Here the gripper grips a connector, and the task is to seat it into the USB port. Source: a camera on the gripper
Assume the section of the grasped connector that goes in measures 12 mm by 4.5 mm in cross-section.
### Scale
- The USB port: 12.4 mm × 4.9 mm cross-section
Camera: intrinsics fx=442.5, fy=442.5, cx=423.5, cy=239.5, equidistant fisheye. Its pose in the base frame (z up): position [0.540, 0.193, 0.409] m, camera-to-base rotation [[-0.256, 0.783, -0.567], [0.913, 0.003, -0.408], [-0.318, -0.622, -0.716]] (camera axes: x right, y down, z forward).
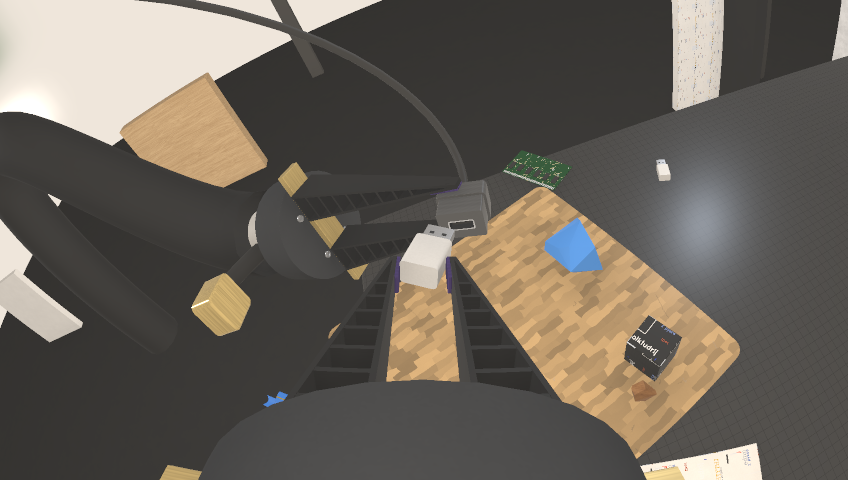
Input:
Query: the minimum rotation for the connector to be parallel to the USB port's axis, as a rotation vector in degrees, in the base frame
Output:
[-3, 12, 6]

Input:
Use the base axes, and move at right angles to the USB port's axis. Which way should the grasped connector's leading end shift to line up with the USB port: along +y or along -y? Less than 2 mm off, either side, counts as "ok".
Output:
ok

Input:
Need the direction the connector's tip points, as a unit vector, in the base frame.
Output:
[-0.94, -0.05, -0.33]

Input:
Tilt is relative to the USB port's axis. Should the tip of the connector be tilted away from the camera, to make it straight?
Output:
No

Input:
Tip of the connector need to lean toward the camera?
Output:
Yes

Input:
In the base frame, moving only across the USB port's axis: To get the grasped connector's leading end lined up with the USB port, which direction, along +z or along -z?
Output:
-z

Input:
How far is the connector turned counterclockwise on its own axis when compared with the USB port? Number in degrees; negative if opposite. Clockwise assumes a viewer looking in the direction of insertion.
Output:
-16

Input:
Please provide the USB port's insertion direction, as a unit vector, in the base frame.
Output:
[-0.98, -0.17, -0.13]

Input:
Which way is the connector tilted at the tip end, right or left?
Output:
Right

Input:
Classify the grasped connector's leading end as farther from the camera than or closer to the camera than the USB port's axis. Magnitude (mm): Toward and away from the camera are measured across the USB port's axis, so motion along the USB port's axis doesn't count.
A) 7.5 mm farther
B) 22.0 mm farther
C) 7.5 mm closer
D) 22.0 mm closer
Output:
D

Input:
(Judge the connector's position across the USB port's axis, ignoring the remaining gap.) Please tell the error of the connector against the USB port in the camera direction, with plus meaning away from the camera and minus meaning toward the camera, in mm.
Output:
-22.0 mm

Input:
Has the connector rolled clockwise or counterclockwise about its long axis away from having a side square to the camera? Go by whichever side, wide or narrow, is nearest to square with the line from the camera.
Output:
counterclockwise
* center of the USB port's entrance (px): x=461, y=225
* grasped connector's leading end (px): x=441, y=230
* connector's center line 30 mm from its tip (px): x=420, y=271
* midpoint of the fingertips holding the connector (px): x=423, y=264
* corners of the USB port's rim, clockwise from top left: x=449, y=222, x=472, y=220, x=474, y=227, x=451, y=229
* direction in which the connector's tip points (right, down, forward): [0.30, -0.53, 0.79]
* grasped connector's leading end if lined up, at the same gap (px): x=456, y=267
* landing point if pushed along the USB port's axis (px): x=448, y=189
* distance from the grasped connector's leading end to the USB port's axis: 23.9 mm
